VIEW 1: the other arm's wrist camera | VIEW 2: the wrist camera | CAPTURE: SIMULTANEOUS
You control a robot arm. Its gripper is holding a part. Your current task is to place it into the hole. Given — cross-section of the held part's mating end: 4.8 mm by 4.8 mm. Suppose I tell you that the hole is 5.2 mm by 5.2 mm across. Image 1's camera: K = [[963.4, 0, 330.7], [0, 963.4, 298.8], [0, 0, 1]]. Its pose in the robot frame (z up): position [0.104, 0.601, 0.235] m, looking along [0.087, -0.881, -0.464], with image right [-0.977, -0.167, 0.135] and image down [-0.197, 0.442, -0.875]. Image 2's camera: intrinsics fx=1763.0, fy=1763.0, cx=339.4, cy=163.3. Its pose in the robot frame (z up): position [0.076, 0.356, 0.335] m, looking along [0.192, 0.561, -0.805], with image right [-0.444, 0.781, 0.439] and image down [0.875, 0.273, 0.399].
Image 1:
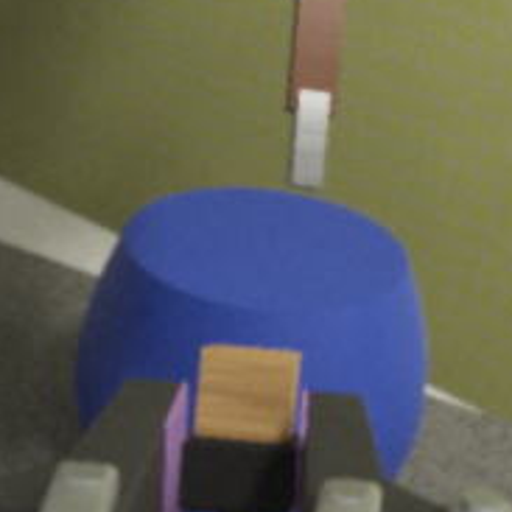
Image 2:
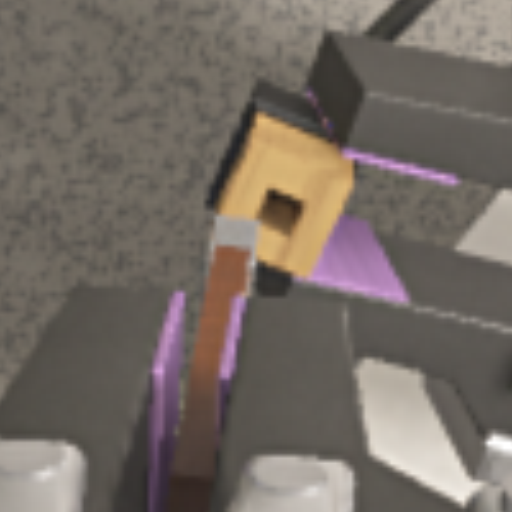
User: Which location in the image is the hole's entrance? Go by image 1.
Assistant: (253, 350)

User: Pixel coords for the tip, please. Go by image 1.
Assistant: (303, 187)

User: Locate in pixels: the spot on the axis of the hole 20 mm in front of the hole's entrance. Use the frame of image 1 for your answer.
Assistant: (265, 221)

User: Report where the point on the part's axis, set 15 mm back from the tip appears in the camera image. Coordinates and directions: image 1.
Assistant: (312, 93)

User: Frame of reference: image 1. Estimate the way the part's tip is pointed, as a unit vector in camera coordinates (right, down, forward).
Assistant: [-0.09, 1.00, 0.01]

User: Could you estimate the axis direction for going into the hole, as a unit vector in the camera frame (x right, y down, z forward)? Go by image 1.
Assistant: [-0.09, 1.00, -0.01]

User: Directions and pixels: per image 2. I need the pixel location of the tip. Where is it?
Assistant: (235, 237)

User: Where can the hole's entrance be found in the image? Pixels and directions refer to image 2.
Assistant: (280, 212)

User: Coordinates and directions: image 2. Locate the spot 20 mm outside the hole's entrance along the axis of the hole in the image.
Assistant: (269, 273)

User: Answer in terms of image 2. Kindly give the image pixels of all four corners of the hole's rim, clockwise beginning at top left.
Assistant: (269, 186), (307, 202), (290, 238), (252, 222)

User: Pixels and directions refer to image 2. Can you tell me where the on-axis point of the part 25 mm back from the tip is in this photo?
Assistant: (220, 332)

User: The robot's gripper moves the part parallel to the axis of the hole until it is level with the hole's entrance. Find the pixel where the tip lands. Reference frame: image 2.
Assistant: (254, 160)

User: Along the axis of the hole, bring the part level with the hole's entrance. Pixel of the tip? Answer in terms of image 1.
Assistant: (288, 351)

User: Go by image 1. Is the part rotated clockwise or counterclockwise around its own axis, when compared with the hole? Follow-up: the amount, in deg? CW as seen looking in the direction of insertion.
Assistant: Unclear from this view: probably between 6.0° counterclockwise and 38.0° counterclockwise. I'd look again from closer, or from another side.

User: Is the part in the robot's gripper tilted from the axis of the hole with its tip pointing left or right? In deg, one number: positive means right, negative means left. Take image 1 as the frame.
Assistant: 0.0

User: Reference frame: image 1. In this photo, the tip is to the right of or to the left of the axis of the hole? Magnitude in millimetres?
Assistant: 5.5 mm right

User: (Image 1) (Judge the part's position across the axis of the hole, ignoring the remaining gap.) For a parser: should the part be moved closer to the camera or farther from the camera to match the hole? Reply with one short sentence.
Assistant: It should be moved closer to the camera.

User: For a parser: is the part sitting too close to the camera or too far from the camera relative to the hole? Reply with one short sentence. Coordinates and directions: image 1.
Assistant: It is too far from the camera.

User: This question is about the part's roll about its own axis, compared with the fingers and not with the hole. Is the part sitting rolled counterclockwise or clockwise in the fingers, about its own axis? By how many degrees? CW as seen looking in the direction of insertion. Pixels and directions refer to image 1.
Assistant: Unclear from this view: somewhere between 22.0° clockwise and 10.0° counterclockwise. A closer look or another angle would help.

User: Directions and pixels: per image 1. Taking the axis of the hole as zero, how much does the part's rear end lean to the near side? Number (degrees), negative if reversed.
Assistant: 1.4
